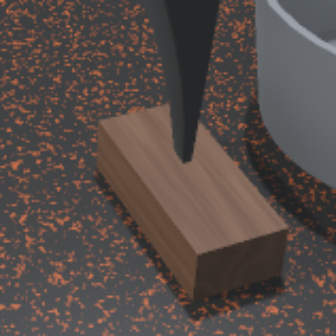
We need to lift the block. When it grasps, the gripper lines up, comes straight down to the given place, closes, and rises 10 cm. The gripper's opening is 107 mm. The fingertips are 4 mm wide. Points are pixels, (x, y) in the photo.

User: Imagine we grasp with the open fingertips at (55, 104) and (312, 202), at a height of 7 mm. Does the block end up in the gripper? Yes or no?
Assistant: No
